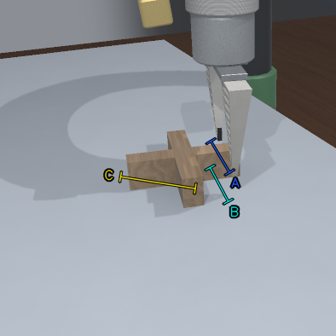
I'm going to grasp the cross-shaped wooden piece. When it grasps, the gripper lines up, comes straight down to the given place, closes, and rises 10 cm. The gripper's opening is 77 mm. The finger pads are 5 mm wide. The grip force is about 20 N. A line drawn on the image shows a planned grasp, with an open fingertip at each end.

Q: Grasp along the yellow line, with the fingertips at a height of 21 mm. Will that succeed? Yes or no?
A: No
